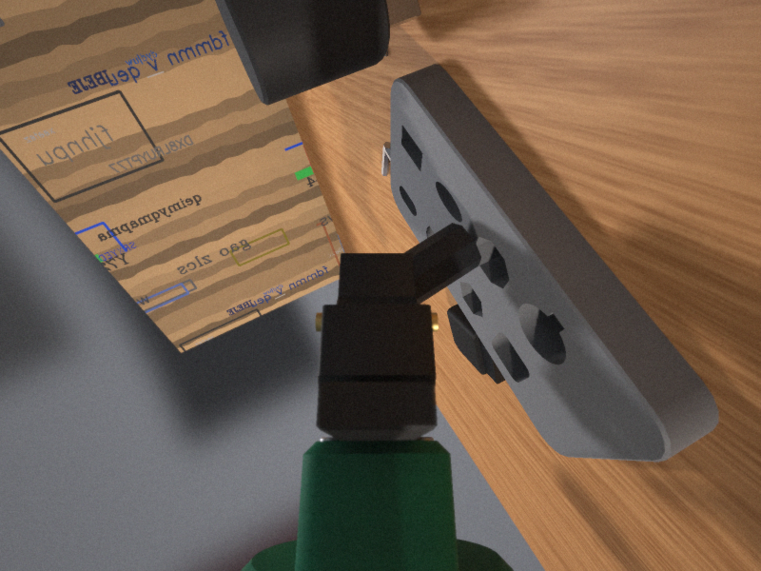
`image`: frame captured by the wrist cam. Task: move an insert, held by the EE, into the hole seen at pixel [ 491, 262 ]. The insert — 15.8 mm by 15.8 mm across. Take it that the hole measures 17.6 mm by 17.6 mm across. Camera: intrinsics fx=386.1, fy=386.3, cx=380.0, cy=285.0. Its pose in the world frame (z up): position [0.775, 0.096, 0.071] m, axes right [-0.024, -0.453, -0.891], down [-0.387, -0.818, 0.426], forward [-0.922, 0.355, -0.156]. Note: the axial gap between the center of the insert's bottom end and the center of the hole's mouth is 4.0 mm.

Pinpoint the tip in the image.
(465,244)
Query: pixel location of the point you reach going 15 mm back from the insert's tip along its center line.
(428,267)
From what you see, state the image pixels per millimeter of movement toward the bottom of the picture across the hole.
3.0
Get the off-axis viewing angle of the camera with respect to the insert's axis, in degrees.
69 deg
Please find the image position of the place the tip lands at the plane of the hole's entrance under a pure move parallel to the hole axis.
(475,239)
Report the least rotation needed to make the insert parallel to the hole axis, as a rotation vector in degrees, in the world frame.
[-6, 4, 0]
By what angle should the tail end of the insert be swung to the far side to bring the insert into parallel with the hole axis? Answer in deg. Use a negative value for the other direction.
-2
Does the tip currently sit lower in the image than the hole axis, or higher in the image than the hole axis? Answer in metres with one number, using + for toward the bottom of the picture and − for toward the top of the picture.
-0.0093
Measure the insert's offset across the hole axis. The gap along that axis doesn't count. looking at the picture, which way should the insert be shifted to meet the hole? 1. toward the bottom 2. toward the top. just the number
1
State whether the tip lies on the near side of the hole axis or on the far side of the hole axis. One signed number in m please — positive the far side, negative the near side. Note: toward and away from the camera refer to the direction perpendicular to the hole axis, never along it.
0.0026
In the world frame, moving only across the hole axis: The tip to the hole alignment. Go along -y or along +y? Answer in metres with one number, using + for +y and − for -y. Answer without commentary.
-0.0096
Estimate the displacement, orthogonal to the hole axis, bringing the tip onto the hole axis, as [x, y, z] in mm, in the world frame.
[-0.5, -9.6, 0.0]
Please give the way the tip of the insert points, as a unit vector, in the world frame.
[0.07, 0.10, -0.99]
